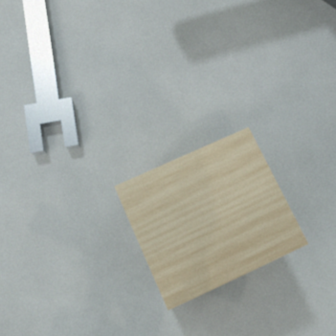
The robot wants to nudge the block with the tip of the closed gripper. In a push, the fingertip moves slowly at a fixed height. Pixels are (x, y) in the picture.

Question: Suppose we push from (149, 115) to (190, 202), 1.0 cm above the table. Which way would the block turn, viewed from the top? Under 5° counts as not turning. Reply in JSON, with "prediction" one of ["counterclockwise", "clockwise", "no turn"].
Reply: {"prediction": "no turn"}
